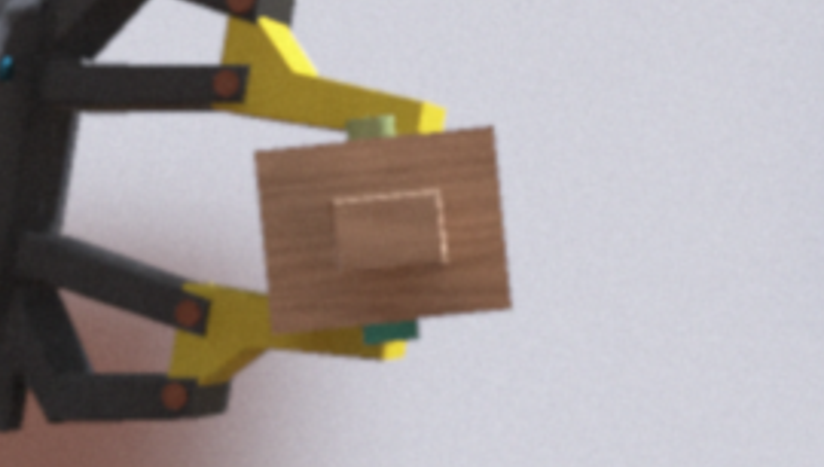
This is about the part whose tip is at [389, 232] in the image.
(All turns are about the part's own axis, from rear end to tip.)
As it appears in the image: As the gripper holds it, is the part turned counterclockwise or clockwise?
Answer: counterclockwise
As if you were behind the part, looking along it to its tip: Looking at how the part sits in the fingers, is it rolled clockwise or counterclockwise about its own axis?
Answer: clockwise
